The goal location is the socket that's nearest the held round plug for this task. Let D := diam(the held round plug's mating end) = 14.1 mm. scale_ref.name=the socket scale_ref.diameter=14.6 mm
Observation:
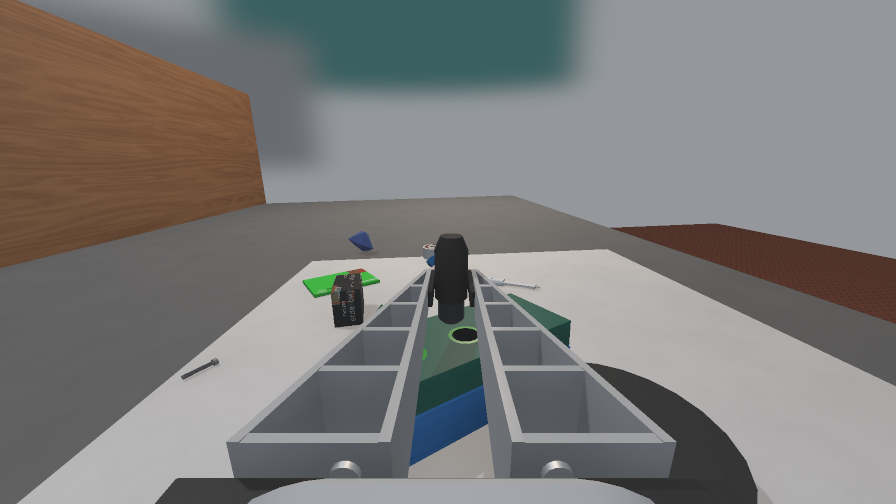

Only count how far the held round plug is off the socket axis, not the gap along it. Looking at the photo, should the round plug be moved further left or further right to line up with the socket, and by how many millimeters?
Further right, 7.5 mm
